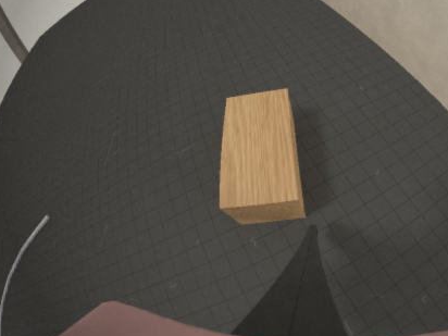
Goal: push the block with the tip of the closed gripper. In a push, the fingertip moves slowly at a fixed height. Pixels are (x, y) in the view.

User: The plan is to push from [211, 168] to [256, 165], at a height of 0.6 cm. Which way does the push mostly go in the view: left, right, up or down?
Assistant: right

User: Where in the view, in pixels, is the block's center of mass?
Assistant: [262, 156]

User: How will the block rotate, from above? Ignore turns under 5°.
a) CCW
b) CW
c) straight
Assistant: c
